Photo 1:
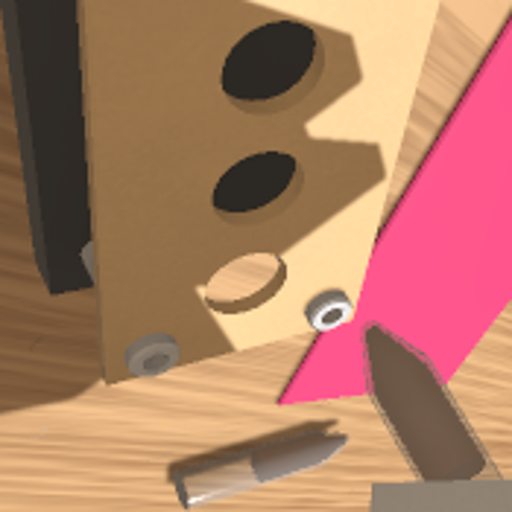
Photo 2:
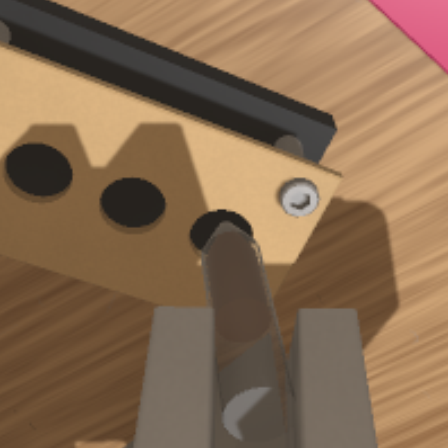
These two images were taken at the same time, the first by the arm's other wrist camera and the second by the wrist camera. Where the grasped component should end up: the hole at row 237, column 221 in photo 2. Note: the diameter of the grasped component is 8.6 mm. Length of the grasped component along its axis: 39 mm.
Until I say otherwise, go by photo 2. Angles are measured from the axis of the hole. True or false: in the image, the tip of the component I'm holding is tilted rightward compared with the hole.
False
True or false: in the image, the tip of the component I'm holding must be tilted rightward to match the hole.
True
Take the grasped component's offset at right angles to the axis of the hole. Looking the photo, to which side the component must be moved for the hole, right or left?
Left
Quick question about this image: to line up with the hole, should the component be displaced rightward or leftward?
It should be displaced leftward.
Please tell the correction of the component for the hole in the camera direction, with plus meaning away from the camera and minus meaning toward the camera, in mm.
+10.2 mm
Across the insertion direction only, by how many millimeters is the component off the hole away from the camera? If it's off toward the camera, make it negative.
-10.2 mm
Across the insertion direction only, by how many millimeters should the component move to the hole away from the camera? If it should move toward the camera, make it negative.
+10.2 mm
